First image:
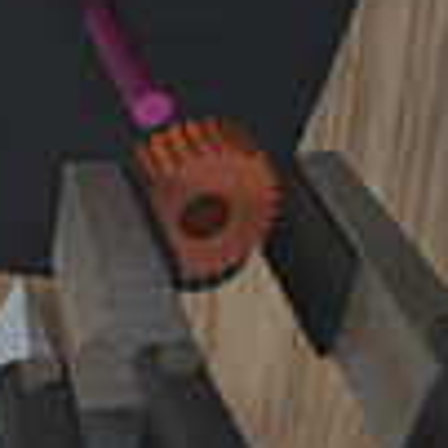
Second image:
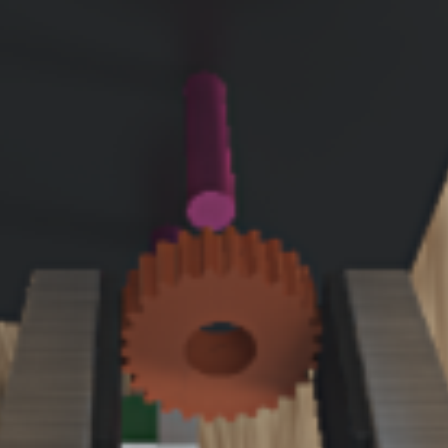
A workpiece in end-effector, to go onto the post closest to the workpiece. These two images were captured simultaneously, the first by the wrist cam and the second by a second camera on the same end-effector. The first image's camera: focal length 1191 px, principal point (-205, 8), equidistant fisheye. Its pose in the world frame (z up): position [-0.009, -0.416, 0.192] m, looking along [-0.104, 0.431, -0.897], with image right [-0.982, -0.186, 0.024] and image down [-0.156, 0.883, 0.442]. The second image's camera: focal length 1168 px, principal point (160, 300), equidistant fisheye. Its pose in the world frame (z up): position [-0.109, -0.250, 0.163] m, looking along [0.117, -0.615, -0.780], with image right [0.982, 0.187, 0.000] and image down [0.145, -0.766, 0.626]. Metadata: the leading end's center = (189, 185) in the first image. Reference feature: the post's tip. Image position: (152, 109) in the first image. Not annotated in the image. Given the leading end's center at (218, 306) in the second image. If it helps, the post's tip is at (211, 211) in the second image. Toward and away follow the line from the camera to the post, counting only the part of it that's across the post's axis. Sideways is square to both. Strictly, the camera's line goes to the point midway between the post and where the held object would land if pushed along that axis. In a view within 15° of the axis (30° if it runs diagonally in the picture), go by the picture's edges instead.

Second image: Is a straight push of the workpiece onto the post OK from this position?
Yes. It's lined up and straight, so push it straight on.
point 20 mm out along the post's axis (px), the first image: (189, 180)
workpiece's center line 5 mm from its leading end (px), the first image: (199, 205)
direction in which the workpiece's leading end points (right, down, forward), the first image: [-0.02, -0.44, 0.90]
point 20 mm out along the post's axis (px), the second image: (217, 307)
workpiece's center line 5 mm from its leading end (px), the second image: (219, 334)
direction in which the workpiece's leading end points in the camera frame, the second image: [0.00, -0.63, 0.78]
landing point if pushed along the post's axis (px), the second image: (212, 207)
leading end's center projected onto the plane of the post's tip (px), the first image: (151, 112)
